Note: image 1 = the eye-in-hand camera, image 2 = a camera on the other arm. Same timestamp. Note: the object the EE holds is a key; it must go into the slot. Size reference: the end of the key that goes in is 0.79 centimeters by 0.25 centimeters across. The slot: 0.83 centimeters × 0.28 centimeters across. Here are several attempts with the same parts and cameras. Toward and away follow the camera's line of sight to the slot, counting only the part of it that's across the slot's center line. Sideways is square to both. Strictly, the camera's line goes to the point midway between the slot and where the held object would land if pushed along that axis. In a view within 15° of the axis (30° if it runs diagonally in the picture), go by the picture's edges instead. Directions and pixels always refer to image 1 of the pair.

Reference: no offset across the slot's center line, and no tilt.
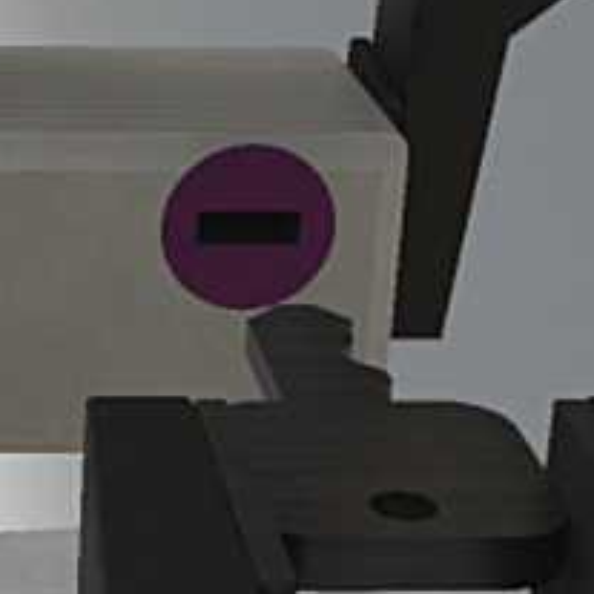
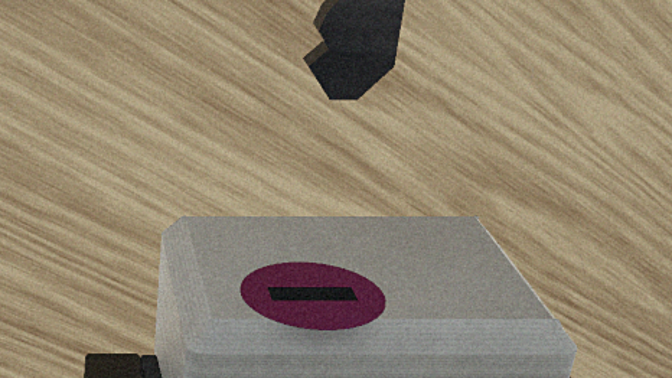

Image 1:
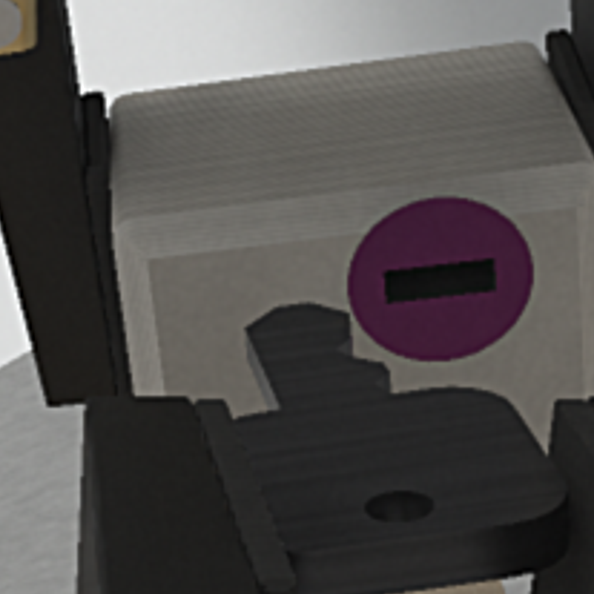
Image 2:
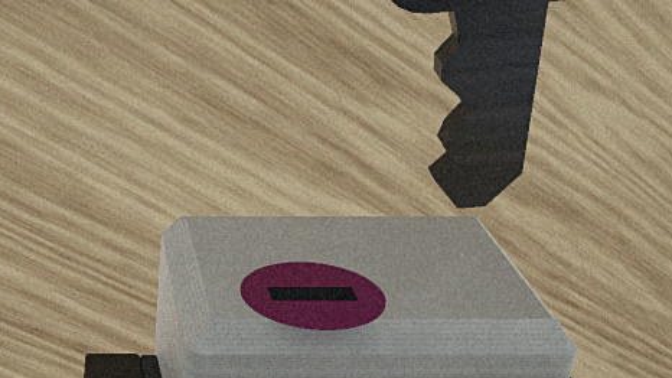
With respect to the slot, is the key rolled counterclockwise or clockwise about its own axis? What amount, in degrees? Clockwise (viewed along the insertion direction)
Clockwise, 1.2 deg
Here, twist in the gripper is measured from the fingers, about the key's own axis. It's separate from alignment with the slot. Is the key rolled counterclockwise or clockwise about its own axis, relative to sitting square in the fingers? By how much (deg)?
Counterclockwise, 8.8 deg
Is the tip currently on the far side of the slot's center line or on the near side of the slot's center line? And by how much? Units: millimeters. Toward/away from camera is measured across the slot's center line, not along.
Near side, 5.7 mm
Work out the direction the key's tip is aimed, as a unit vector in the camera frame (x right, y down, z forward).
[-0.03, -0.37, 0.93]

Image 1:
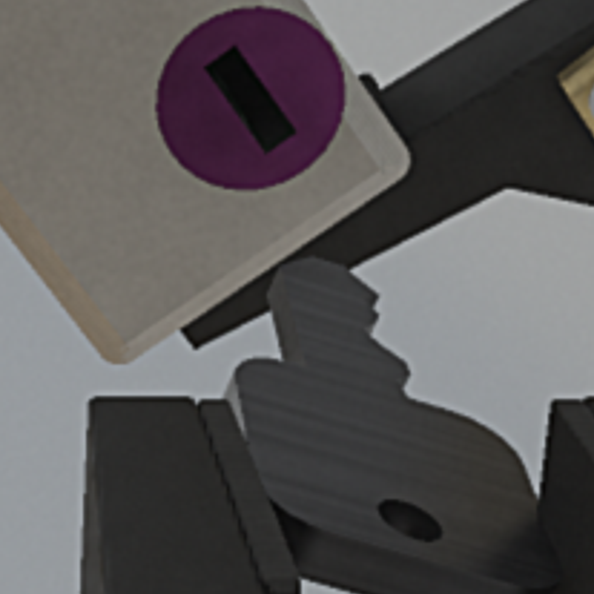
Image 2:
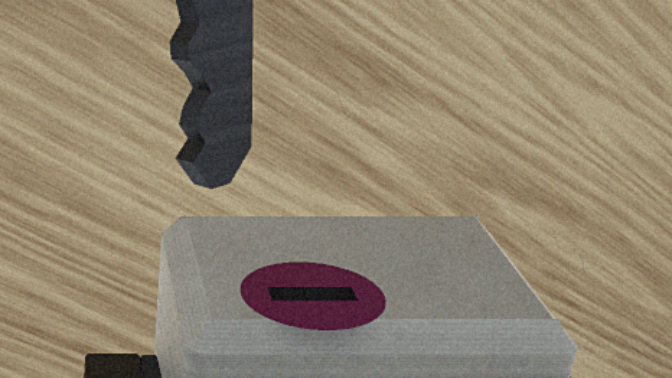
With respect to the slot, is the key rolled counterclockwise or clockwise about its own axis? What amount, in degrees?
Counterclockwise, 35.6 deg
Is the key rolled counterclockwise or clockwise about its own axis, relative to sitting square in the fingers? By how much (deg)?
Clockwise, 16.9 deg
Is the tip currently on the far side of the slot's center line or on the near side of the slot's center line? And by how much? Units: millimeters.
Far side, 10.5 mm
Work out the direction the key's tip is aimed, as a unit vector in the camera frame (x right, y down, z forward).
[0.02, -0.48, 0.87]

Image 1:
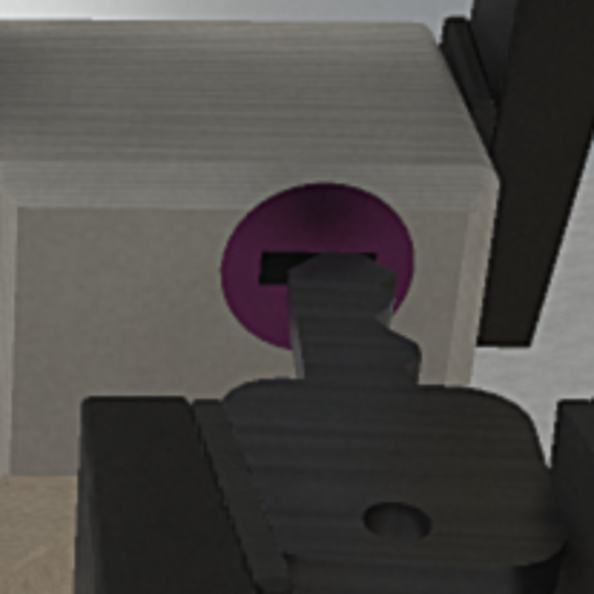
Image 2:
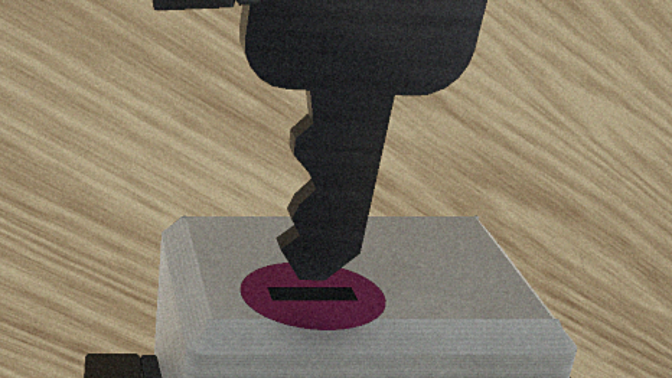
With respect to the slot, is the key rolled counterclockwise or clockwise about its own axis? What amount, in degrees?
Clockwise, 0.6 deg
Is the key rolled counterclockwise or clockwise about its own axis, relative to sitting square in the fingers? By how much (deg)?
Counterclockwise, 0.2 deg
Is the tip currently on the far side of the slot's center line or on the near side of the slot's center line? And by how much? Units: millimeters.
Near side, 1.4 mm
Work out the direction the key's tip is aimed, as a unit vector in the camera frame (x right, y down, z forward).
[0.07, -0.51, 0.86]

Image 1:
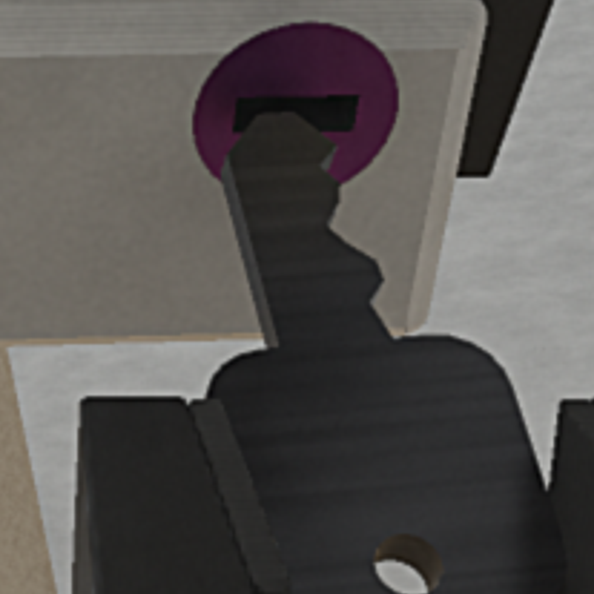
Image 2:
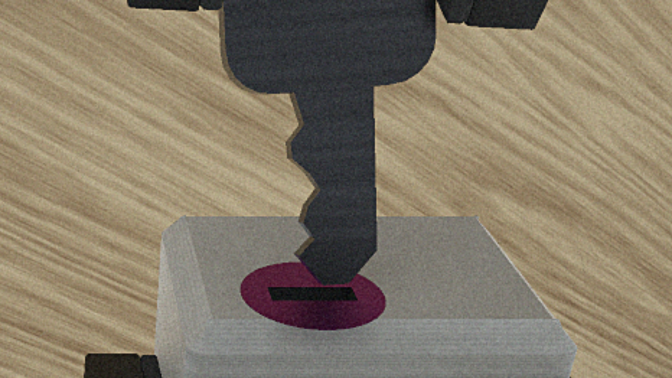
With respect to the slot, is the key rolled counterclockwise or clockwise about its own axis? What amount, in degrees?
0.0 deg
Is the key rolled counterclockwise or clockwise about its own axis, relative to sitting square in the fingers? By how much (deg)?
Clockwise, 2.3 deg
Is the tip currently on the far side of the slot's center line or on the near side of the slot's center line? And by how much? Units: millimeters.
Near side, 0.8 mm
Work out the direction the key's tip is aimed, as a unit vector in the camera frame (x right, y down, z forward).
[-0.14, -0.84, 0.53]

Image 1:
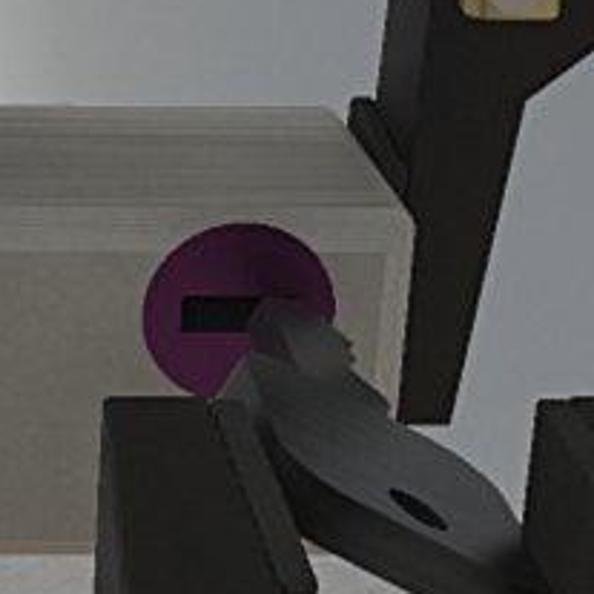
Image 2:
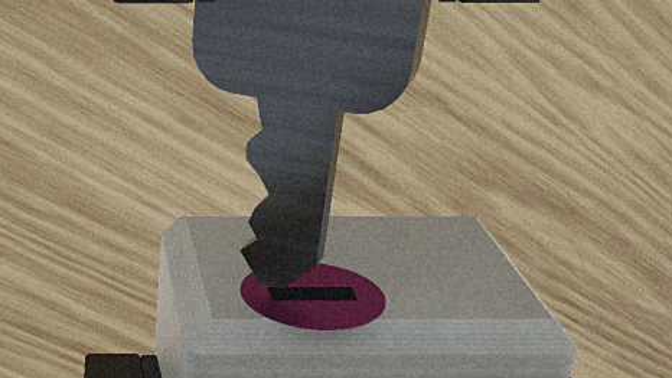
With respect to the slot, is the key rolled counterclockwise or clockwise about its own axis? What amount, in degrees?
Clockwise, 28.4 deg
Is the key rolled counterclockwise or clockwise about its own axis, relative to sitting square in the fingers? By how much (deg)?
Clockwise, 28.4 deg
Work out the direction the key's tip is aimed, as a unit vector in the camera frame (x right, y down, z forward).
[-0.03, -0.37, 0.93]
